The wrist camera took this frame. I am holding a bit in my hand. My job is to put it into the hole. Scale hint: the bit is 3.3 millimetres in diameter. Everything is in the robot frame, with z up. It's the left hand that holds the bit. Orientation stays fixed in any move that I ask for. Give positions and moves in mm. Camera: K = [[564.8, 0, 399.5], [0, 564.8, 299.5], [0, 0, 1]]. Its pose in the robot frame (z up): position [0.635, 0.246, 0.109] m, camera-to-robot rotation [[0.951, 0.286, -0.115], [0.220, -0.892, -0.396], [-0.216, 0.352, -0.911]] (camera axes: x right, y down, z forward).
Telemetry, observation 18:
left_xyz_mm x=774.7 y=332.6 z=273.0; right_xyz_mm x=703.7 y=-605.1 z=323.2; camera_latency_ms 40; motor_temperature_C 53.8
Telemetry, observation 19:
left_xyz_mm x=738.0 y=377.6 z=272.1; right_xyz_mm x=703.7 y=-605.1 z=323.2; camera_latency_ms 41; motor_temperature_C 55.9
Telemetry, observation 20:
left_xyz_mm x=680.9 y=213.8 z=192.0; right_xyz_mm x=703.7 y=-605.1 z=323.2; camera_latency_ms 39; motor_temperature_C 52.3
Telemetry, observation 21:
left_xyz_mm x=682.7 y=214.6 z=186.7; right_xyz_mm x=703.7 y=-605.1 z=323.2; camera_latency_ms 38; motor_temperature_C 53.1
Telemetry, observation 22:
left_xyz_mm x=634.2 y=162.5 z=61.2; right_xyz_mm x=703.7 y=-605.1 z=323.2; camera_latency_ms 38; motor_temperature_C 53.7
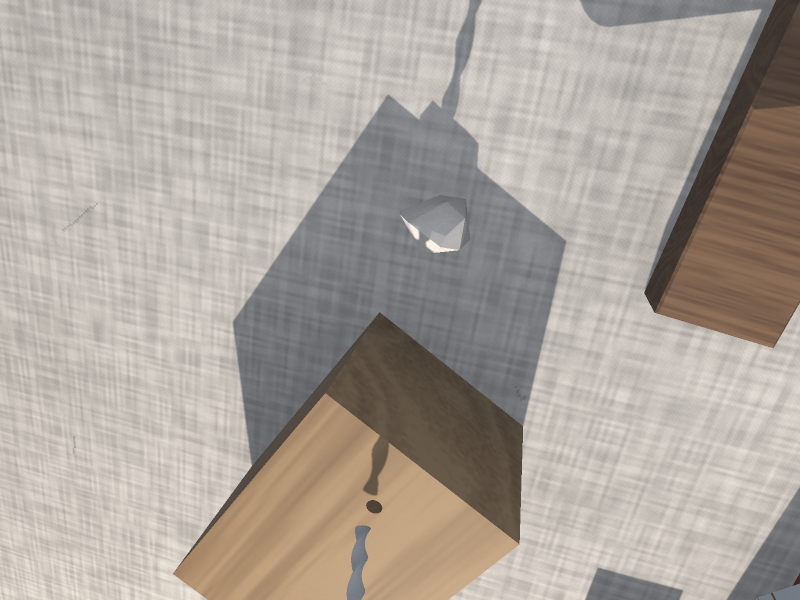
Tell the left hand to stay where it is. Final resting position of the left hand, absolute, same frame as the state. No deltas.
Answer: x=634.2 y=162.5 z=61.2
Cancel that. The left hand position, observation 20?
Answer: x=680.9 y=213.8 z=192.0
